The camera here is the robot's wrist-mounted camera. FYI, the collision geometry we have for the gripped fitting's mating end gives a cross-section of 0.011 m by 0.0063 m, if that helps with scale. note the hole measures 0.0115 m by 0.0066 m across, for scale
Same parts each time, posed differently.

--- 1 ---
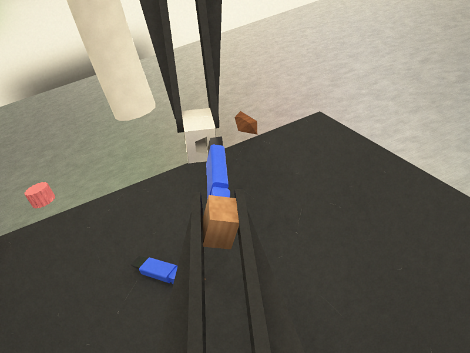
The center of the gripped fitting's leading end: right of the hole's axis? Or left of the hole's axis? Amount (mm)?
7.3 mm right
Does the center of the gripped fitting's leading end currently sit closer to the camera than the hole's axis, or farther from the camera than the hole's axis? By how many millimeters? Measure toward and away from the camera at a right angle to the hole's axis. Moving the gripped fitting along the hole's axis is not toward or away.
1.4 mm closer
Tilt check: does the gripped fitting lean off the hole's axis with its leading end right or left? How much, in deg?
6° right
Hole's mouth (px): (201, 146)

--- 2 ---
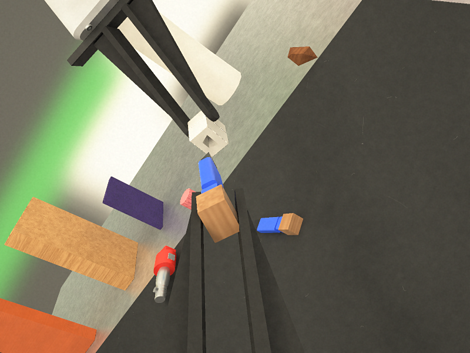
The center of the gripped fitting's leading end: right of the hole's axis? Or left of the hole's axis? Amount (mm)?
2.7 mm left
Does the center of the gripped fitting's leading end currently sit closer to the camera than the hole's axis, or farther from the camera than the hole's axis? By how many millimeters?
19.3 mm closer
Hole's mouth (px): (209, 142)

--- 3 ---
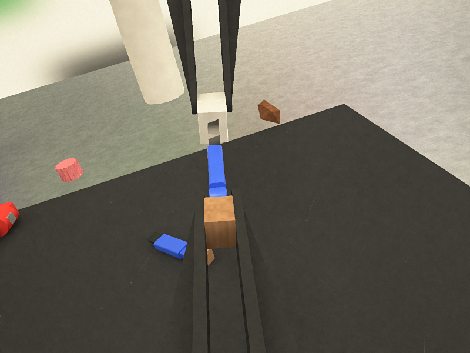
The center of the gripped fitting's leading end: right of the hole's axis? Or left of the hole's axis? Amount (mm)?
0.0 mm
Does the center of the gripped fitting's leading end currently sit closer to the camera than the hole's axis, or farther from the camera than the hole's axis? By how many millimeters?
0.0 mm
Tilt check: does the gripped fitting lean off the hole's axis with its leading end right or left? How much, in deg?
0°
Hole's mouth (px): (213, 128)

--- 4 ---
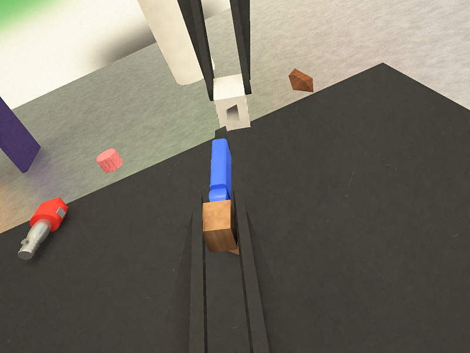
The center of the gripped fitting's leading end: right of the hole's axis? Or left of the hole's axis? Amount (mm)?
6.4 mm left
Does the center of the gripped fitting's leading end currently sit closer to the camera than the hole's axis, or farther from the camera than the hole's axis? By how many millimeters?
4.7 mm farther
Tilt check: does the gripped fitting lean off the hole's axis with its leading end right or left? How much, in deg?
2° right
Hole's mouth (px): (232, 114)

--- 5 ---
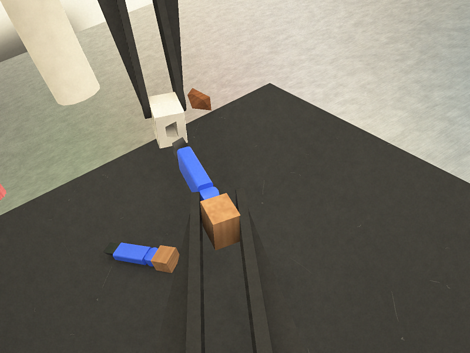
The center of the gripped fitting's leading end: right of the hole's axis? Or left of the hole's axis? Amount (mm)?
0.0 mm
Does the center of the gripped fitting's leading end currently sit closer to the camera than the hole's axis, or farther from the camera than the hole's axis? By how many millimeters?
0.1 mm closer
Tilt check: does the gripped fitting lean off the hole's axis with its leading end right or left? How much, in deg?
5° left
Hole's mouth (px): (171, 130)

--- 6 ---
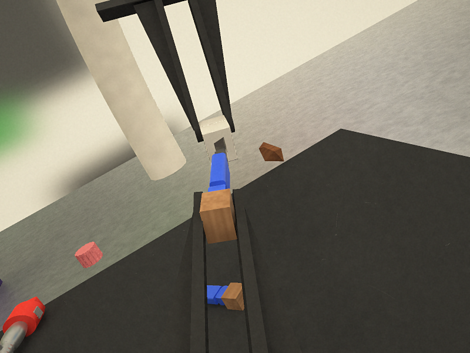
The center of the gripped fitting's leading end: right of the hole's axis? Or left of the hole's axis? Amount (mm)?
1.5 mm left
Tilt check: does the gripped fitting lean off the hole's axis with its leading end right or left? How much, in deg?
10° right
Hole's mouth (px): (220, 147)

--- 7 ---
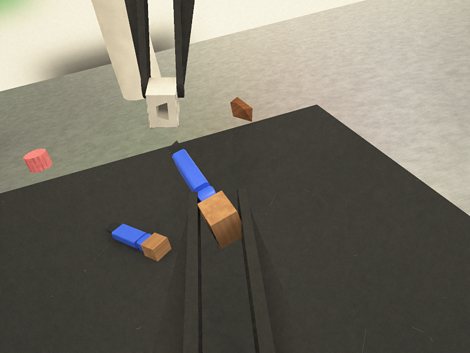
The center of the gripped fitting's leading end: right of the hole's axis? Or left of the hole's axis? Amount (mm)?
9.2 mm right
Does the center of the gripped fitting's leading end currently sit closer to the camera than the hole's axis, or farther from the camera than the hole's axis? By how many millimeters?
7.7 mm farther
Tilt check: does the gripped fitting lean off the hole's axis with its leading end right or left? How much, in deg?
21° left
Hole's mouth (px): (162, 111)

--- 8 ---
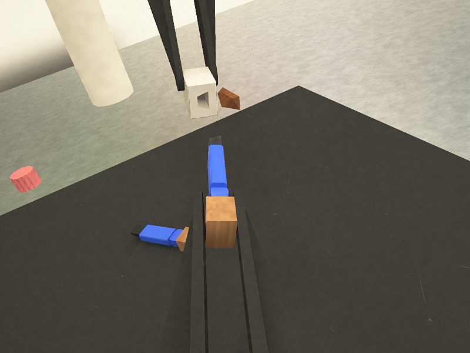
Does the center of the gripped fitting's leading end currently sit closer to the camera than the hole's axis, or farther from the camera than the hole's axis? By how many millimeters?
10.8 mm farther
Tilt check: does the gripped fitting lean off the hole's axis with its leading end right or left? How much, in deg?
10° right
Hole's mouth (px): (203, 101)
